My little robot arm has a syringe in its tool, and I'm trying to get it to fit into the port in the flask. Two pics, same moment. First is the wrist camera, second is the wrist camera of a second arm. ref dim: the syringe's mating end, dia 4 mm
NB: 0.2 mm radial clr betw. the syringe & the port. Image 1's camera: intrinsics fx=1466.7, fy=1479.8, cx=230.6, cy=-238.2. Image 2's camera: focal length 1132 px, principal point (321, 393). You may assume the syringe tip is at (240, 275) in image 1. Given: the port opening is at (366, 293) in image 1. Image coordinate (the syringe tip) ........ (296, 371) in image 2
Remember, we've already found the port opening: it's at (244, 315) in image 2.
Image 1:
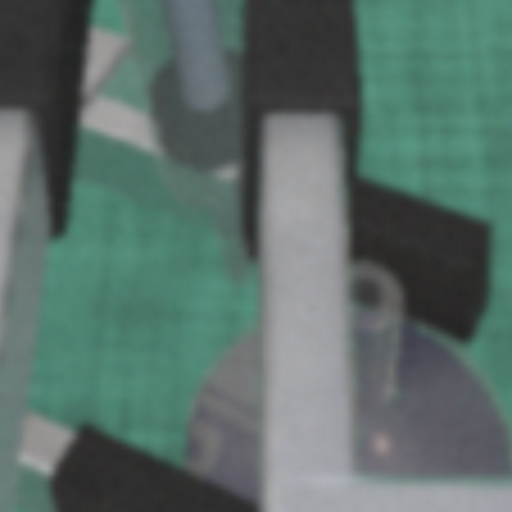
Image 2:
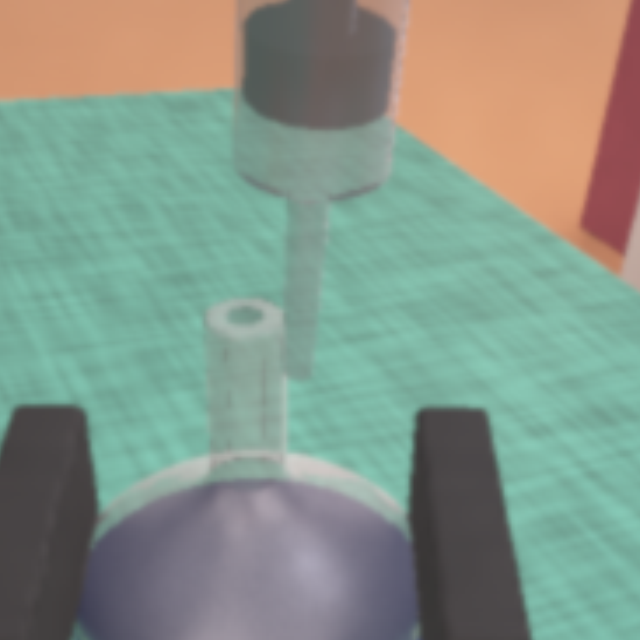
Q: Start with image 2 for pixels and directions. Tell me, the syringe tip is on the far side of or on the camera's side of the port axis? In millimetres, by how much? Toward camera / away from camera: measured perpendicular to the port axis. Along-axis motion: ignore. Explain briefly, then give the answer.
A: Image 2: tip at (296, 371), port at (244, 315)
Image 1: tip at (240, 275), port at (366, 293)
Let g be the gap along the axis, d the offset away from image 2's camera, and s the offset to the right in image 2
s ≈ 5.5 mm
In image 2 it looks -5.6 mm out along the axis: 0.88 g + 0.48 d - 0.01 s = -5.6
In image 1 it looks -15.7 mm across the axis (right is positive): 0.96 d - 0.28 s = -15.7
Solving: g = 1.7 mm, d = -14.8 mm
Answer: Camera's side, 14.8 mm
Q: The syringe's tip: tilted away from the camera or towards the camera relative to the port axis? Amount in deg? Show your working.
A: If it were straight, the syringe would be seen about 59° from end-on
It's seen about 53° from end-on
Its tail end leans 59 - 53 = 6° towards the camera, so its tip points away from the camera
Answer: Away, 6 deg
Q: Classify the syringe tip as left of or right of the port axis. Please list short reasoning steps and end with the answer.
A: Tip at (296, 371), port at (244, 315)
Gap along the axis ≈ 1.7 mm
Pushed straight in, it lands at (296, 385)
Its miss has a component of 51.4 px right
Scale that way ≈ 9.41 px/mm
Offset = 51.4 / 9.41 = 5.5 mm
Answer: Right
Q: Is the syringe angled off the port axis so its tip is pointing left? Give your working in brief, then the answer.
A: Tip at (296, 371)
30 mm back along its center line: (316, 85)
If it were straight, that would be at (297, 71)
The difference has a component of 18.2 px right
At about 11.77 px/mm, that's 18.2 / 11.77 = 1.5 mm
Its tail end leans asin(1.5 / 30) = 3° that way, so its tip points left
Answer: Yes
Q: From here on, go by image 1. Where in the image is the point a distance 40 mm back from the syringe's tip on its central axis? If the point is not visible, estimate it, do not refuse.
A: (199, 58)
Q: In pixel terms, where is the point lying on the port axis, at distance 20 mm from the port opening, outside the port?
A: (376, 193)
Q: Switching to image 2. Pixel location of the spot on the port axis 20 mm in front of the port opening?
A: (239, 142)
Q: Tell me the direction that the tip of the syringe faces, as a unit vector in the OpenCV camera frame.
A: [-0.07, 0.78, 0.62]
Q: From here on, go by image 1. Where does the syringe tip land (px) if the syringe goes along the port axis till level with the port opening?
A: (239, 283)
